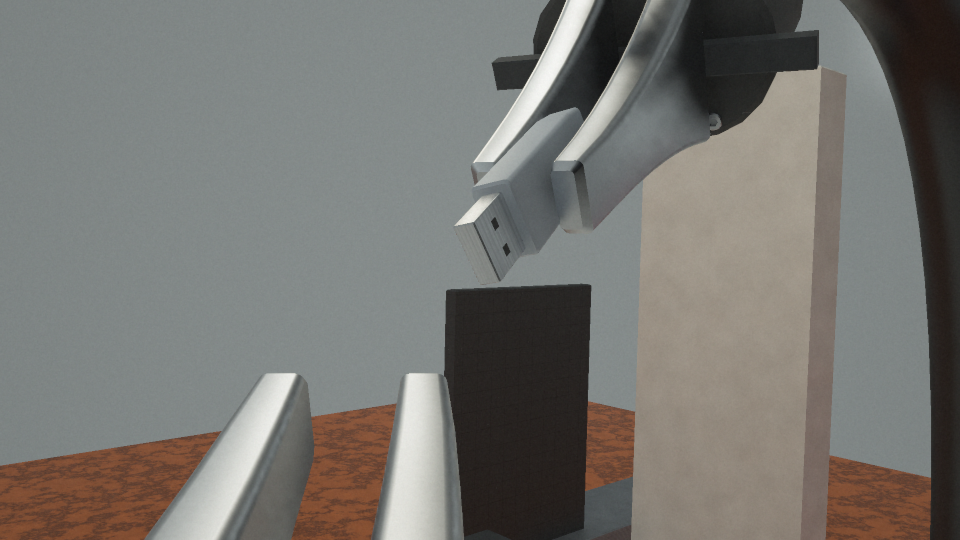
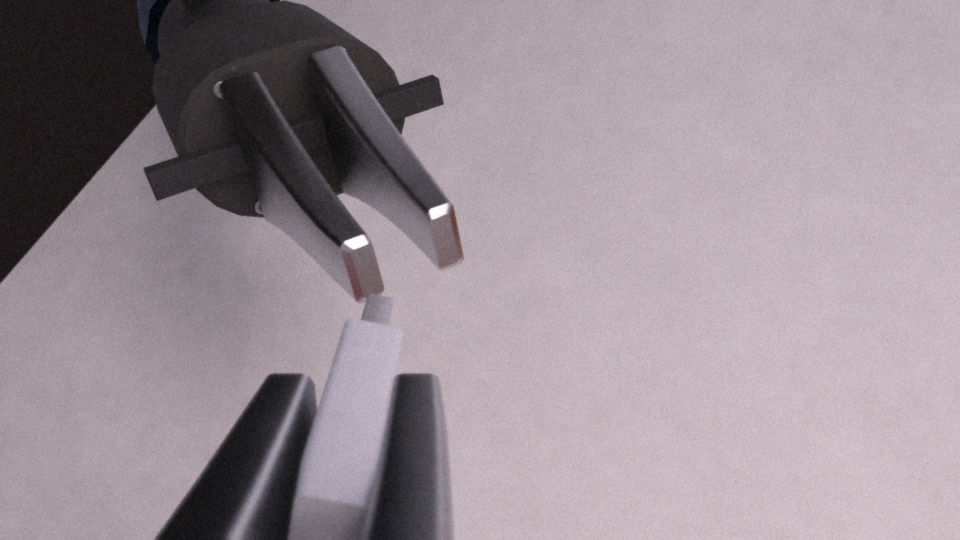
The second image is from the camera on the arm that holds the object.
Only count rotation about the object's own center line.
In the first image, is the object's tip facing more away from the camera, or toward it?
toward
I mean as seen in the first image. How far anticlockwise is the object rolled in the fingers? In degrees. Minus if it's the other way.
+12
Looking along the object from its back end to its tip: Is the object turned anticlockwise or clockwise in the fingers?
clockwise
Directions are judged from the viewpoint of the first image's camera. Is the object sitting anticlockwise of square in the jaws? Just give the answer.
yes
